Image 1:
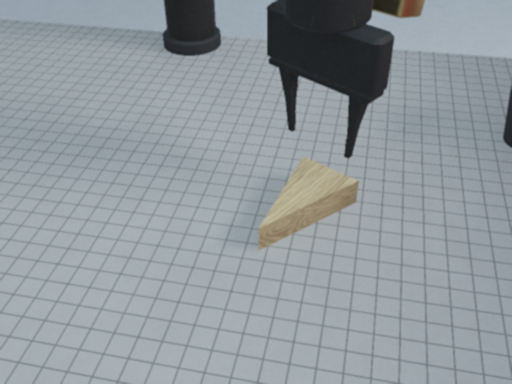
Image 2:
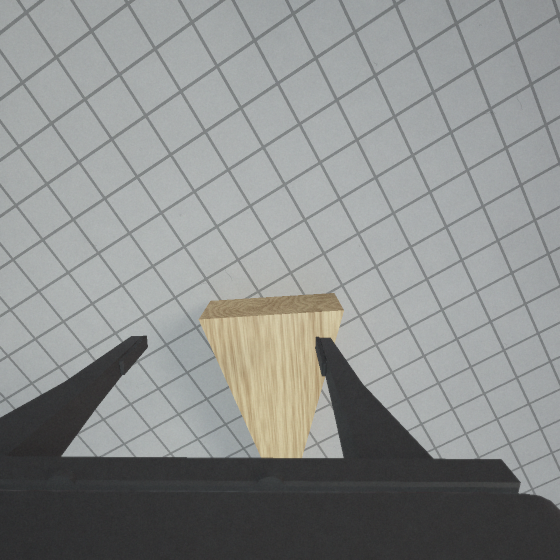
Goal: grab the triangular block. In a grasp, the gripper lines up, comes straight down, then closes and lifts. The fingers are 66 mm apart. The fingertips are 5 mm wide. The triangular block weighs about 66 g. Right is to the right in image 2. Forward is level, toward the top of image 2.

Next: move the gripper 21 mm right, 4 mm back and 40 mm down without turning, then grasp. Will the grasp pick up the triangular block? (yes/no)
no

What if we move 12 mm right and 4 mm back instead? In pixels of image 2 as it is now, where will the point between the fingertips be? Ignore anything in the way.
(262, 350)

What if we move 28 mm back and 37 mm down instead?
(243, 360)

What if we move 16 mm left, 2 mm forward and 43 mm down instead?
(211, 301)

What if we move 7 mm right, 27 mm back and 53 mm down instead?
(258, 344)
